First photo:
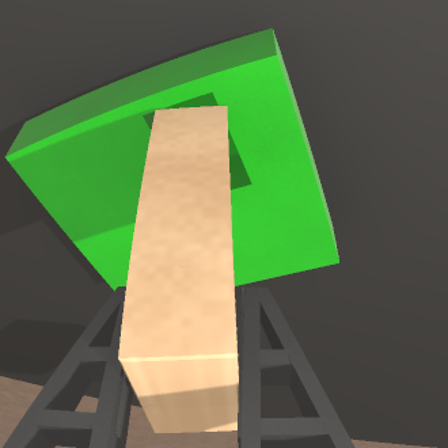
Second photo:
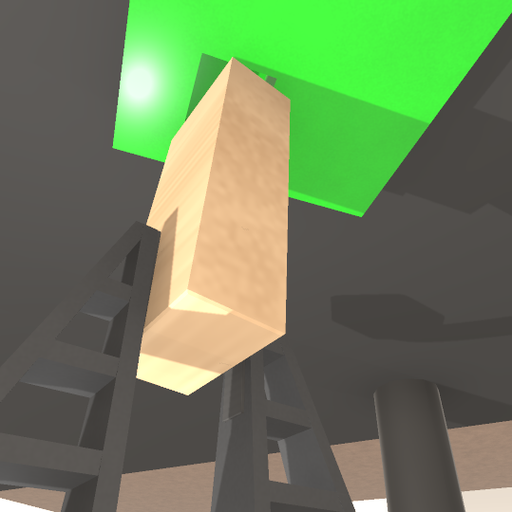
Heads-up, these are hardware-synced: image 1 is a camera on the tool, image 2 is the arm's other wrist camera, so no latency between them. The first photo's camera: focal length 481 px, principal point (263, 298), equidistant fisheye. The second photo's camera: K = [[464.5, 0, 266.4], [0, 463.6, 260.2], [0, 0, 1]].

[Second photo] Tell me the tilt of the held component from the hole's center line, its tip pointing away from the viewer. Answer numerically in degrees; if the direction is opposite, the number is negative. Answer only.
1.2
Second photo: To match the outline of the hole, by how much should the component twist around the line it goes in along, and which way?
Anticlockwise, 17.9°.
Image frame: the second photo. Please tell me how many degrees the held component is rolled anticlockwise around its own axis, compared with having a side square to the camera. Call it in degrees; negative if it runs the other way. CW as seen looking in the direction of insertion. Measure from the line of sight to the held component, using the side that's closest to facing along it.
-25.2
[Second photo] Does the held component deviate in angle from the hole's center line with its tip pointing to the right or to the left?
right
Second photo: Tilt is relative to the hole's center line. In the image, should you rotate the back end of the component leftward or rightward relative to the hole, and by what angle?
Rightward, 1.6°
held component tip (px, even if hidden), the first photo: (195, 154)
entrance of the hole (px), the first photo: (199, 151)
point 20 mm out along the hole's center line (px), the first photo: (195, 193)
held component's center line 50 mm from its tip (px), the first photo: (190, 282)
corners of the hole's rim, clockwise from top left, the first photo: (142, 115), (212, 92), (252, 184), (190, 201)
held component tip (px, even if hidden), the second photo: (228, 119)
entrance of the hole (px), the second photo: (223, 118)
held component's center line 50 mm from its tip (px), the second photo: (207, 239)
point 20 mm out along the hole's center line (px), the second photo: (217, 160)
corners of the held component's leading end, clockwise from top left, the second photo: (233, 58), (287, 98), (224, 169), (174, 138)
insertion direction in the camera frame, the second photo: [0.02, -0.77, 0.63]
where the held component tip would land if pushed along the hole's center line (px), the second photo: (228, 118)
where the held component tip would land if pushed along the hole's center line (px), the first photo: (195, 153)
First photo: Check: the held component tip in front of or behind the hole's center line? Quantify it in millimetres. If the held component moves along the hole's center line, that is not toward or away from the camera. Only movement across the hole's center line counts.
behind, 1.2 mm
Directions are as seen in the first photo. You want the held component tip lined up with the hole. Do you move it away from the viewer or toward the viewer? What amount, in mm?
toward, 1.2 mm
